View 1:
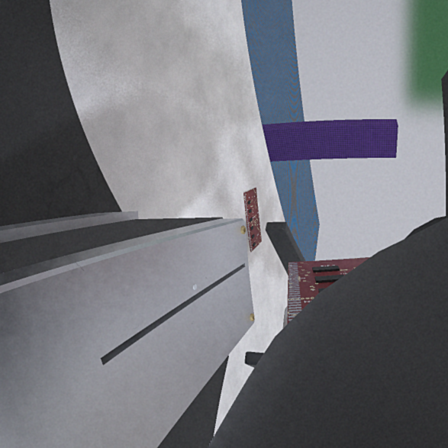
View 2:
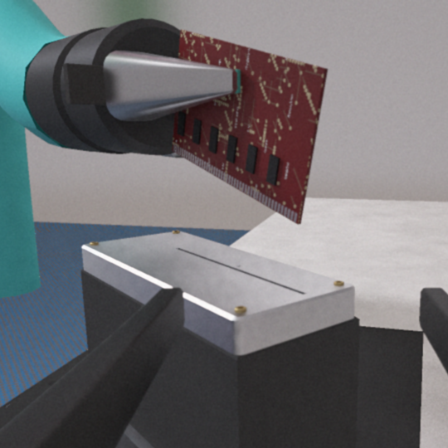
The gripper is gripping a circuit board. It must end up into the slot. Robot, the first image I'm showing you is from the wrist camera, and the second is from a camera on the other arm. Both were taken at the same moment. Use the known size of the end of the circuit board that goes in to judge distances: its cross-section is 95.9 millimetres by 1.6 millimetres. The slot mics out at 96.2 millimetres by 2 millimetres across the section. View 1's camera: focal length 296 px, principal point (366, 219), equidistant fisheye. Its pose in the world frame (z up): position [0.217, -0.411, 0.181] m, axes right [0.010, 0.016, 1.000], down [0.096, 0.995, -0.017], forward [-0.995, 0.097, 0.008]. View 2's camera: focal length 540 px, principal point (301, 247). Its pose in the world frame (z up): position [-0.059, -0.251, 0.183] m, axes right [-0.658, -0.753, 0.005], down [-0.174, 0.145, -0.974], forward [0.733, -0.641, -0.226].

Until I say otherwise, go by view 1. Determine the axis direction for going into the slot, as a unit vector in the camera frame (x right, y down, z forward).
[-1.00, 0.02, -0.01]
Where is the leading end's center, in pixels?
(287, 300)
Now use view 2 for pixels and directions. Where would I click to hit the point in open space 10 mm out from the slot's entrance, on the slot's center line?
(230, 244)
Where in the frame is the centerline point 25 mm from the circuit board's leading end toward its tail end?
(234, 124)
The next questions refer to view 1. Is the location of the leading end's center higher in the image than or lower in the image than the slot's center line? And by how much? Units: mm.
higher, 0.5 mm
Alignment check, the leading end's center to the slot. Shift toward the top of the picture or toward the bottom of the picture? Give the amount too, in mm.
down, 0.5 mm
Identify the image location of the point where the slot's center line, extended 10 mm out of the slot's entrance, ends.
(219, 299)
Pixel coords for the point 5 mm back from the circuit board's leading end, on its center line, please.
(303, 299)
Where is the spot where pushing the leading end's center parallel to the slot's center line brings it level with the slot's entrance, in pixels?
(188, 294)
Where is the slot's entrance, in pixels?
(196, 296)
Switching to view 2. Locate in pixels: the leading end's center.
(227, 182)
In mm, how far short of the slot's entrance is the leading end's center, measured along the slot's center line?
35.9 mm
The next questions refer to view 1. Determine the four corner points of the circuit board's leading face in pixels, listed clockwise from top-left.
(288, 263), (288, 266), (289, 399), (288, 392)
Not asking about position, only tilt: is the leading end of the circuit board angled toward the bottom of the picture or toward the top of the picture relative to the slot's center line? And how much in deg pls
down, 5°
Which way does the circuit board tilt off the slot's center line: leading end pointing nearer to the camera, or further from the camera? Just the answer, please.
nearer
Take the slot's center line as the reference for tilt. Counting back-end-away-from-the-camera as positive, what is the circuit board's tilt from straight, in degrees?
13 degrees
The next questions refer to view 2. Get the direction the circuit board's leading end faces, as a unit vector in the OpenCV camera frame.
[-0.16, 0.91, 0.39]
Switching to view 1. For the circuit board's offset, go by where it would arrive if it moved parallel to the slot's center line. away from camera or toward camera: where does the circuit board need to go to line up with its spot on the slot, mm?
away from camera, 5.1 mm
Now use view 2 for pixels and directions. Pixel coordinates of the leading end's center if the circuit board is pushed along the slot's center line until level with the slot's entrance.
(229, 264)
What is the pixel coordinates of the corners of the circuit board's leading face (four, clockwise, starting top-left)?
(174, 152), (177, 152), (296, 222), (293, 222)
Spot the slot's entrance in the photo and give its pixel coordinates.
(231, 267)
